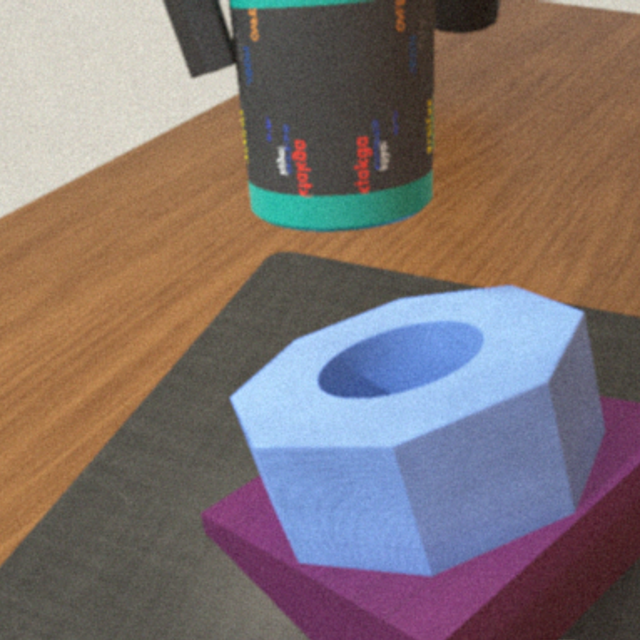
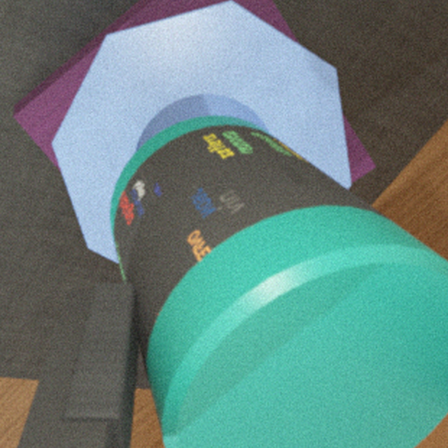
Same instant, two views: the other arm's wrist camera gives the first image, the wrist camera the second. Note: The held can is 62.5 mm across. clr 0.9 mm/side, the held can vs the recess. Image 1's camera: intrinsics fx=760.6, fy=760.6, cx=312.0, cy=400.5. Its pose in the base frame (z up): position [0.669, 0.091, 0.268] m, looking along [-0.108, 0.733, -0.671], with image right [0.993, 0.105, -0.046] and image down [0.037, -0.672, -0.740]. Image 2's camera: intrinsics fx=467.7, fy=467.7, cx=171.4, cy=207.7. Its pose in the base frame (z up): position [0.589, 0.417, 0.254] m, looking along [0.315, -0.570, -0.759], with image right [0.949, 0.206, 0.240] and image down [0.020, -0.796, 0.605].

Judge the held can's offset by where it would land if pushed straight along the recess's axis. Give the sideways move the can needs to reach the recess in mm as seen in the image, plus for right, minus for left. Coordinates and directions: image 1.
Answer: +4.4 mm
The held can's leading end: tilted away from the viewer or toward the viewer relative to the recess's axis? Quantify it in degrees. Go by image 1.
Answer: 7° away
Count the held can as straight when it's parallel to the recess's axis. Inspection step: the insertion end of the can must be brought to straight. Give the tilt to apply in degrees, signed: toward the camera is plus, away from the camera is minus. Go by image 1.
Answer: 7°
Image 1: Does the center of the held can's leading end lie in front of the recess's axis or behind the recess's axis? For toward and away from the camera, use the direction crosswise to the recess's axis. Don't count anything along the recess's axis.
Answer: behind
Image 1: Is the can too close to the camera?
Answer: No.
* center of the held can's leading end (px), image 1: [341, 204]
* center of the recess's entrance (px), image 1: [398, 357]
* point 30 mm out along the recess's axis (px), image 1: [377, 282]
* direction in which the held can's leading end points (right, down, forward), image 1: [0.07, 0.86, 0.51]
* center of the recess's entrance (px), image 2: [205, 167]
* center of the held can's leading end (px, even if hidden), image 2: [204, 207]
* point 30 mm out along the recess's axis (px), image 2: [210, 186]
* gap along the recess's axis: 59.9 mm
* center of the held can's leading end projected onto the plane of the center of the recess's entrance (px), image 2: [195, 162]
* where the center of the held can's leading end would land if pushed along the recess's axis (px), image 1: [386, 358]
